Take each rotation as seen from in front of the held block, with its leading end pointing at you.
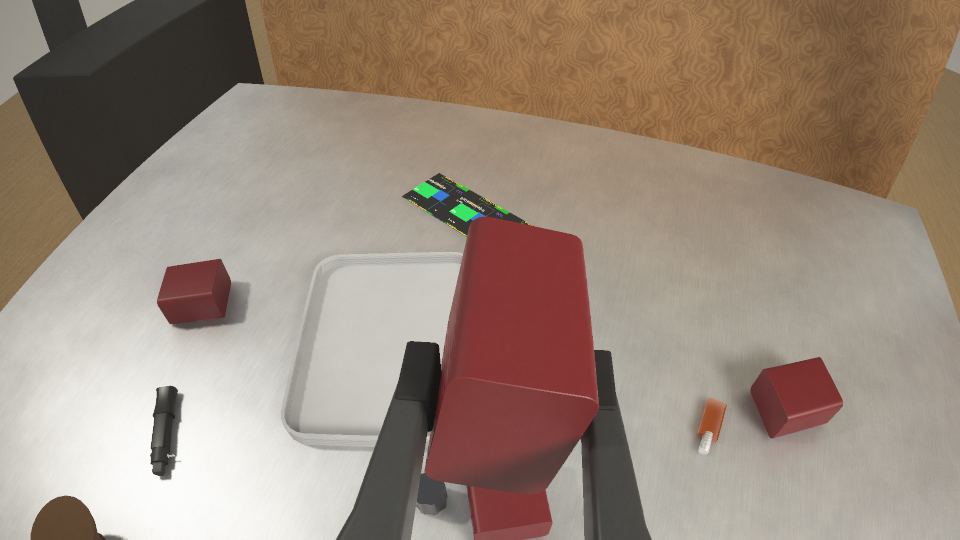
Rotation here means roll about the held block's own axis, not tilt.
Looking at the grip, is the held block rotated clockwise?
no

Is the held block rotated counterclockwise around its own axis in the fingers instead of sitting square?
yes
